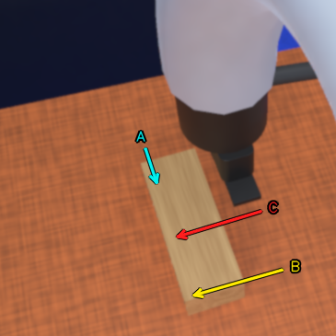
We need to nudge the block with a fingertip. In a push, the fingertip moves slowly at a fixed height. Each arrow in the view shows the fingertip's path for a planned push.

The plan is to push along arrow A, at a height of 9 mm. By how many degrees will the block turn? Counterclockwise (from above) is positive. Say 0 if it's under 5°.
0
